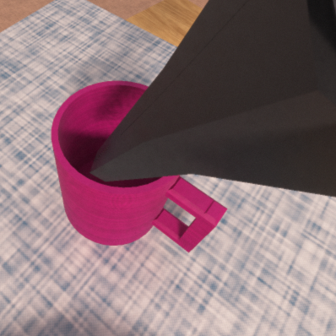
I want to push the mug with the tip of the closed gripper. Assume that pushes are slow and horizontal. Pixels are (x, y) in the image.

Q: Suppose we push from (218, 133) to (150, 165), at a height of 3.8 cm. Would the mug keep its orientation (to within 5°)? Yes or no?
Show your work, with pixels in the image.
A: In the image, it goes mostly left.
The center of mass is at (122, 179).
The push's line passes through the center of mass.
Pushing left, through the center of mass, slides it with almost no turn.
Answer: Yes
